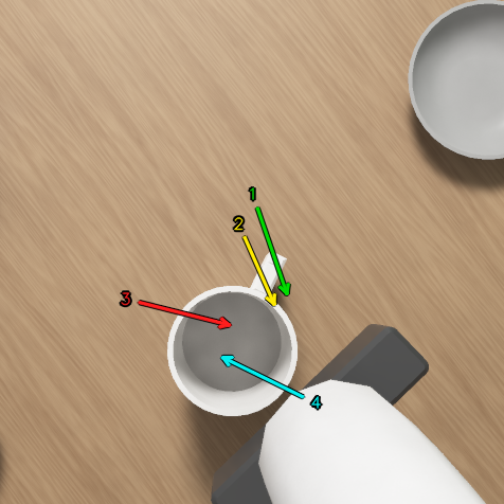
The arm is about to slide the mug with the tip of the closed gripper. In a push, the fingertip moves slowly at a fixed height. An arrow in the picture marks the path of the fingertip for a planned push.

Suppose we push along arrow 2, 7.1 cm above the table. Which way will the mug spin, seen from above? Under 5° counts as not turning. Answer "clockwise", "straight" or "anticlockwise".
clockwise
